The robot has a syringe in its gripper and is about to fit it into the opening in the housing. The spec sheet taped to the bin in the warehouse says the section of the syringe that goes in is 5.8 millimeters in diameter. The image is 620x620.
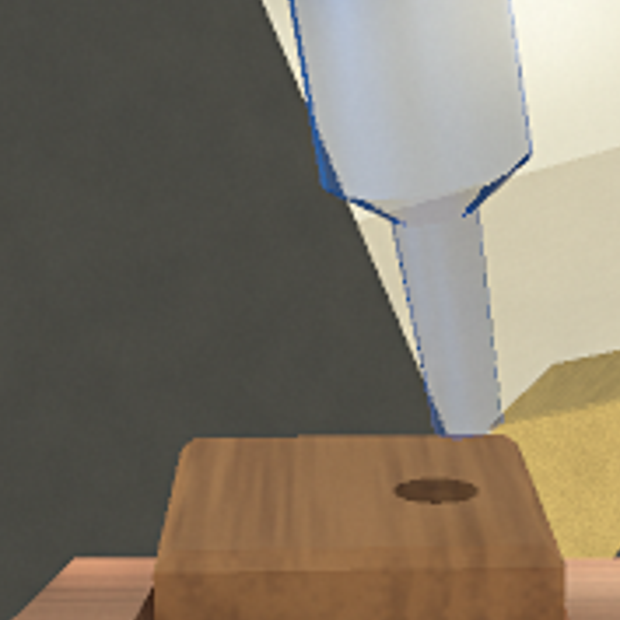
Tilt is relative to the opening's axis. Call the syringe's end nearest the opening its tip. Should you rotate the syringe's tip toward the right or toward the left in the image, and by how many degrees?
Toward the left, 9°

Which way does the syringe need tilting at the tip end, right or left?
Left

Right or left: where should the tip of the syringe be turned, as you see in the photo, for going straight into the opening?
left

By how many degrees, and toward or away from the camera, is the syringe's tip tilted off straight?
7 degrees, away from the camera.

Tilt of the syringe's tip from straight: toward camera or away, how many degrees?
Away, 7°

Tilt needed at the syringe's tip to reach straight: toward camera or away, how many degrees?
Toward, 7°

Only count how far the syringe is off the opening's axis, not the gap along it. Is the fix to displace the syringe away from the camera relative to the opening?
Yes

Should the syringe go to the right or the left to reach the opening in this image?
The left

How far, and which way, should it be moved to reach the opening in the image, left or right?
2 mm left
